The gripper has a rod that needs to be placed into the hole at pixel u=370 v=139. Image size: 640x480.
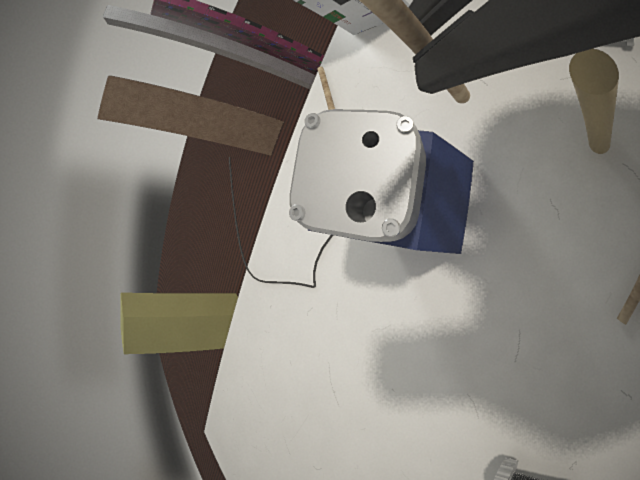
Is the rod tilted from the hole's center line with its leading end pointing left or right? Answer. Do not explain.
right
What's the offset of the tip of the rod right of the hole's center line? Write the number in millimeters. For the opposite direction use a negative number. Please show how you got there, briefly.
Leading end at (461, 95), hole at (370, 139)
Gap along the axis ≈ 5.5 mm
Pushed straight in, it lands at (461, 102)
Its miss has a component of 98.8 px right
Scale that way ≈ 3.03 px/mm
Offset = 98.8 / 3.03 = 32.6 mm
Final answer: 32.6
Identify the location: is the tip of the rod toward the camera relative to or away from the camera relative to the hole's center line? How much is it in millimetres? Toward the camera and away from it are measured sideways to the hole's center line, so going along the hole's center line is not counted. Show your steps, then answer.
Leading end at (461, 95), hole at (370, 139)
Gap along the axis ≈ 5.5 mm
Pushed straight in, it lands at (461, 102)
Its miss has a component of 10.8 px away from the camera
Scale that way ≈ 2.84 px/mm
Offset = 10.8 / 2.84 = 3.8 mm
Final answer: 3.8 mm away
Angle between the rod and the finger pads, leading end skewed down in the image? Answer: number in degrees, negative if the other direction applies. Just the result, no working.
-5
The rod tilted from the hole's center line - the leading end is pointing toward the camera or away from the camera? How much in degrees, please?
2 degrees away
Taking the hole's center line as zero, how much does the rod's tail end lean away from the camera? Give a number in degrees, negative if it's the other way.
-2
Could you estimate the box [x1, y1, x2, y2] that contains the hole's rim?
[361, 130, 379, 148]
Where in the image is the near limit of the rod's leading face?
(464, 103)
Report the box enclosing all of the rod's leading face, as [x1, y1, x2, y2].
[453, 87, 470, 103]
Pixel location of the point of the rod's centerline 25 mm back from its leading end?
(436, 61)
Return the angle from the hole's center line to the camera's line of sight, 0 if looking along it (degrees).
23
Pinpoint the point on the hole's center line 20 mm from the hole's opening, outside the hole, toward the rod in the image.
(351, 117)
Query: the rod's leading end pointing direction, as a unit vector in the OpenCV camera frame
[0.62, -0.08, 0.78]
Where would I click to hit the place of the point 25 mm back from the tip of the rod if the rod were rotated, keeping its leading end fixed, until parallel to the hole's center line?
(462, 50)
